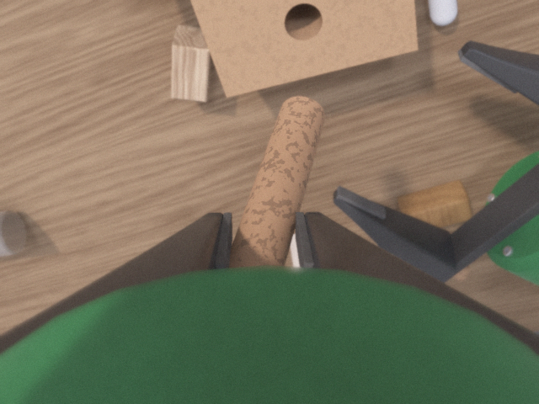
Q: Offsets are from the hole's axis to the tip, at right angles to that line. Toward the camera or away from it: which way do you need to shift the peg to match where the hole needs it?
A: Away
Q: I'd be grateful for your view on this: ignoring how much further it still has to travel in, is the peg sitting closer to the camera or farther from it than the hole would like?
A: closer
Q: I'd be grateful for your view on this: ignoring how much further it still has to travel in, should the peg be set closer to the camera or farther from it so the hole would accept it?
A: farther
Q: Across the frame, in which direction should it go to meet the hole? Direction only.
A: right
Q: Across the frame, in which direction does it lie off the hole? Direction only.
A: left
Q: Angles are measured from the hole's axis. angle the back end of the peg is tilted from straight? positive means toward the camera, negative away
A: -7.6°
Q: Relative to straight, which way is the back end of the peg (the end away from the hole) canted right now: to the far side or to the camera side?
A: Far side
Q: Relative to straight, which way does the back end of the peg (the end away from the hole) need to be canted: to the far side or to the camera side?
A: Camera side
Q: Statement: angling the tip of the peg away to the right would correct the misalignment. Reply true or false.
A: false
